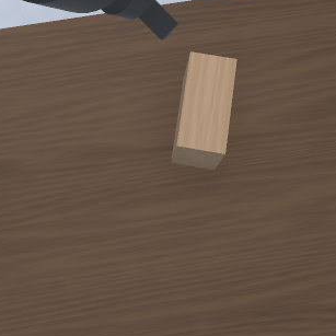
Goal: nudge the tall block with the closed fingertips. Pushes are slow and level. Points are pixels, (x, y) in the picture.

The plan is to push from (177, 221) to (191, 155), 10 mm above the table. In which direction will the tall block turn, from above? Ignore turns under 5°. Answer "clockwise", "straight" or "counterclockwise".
straight
